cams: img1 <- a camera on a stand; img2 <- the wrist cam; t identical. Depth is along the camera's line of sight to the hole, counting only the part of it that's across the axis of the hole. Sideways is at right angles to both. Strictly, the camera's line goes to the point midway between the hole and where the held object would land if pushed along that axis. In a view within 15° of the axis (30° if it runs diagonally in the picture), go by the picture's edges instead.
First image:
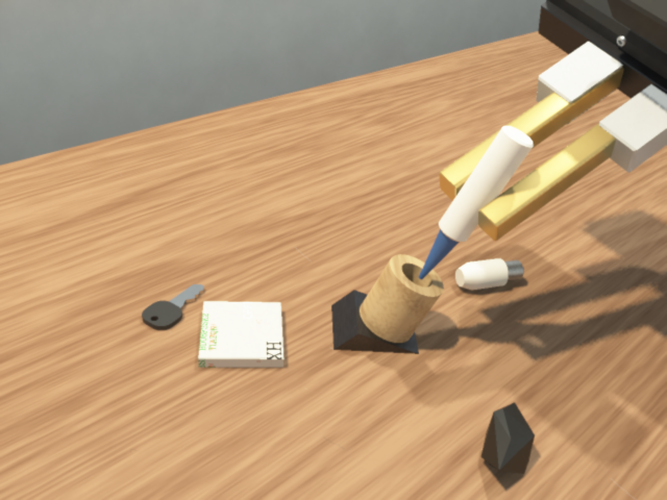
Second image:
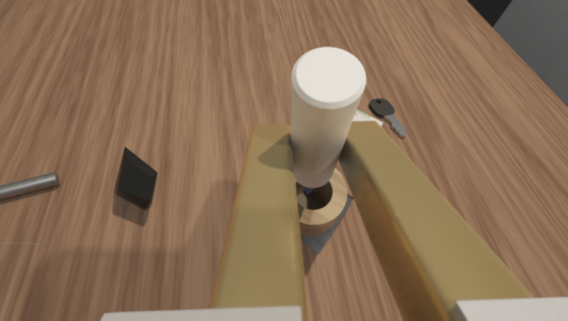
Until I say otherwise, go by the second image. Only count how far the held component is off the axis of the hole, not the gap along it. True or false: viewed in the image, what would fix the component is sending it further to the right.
True

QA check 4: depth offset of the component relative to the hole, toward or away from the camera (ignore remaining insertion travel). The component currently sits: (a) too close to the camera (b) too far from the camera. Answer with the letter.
a

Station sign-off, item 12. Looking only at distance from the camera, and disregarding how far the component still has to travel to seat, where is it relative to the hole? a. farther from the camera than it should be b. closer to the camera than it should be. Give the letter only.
b

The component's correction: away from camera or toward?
Away from the camera.
